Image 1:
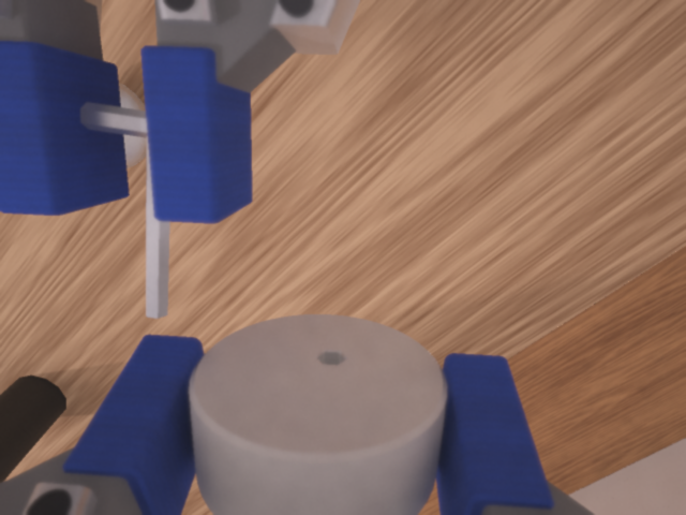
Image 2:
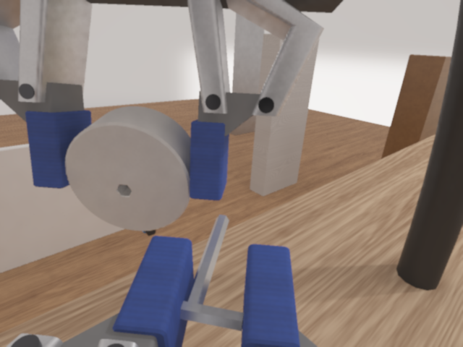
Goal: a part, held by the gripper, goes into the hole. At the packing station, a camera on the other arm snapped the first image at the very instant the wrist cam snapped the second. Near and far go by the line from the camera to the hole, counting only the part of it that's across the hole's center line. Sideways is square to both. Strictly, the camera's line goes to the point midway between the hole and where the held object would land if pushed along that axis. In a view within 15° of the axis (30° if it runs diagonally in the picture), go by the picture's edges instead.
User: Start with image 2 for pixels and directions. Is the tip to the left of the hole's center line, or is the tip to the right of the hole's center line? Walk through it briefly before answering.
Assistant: Tip at (222, 218), hole at (124, 190)
Gap along the axis ≈ 3.2 mm
Pushed straight in, it lands at (223, 212)
Its miss has a component of 100.4 px to the right
Scale that way ≈ 3.03 px/mm
Offset = 100.4 / 3.03 = 33.1 mm
Final answer: Right
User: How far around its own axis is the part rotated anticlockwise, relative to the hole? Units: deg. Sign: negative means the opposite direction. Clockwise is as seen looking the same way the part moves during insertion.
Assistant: 0
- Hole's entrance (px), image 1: (331, 357)
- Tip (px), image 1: (156, 314)
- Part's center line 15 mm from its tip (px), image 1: (157, 237)
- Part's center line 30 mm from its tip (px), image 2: (196, 297)
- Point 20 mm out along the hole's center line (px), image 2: (95, 231)
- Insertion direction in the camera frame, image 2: [0.08, -0.50, 0.86]
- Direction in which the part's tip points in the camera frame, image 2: [0.19, -0.49, 0.85]
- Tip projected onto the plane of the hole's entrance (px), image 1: (158, 329)
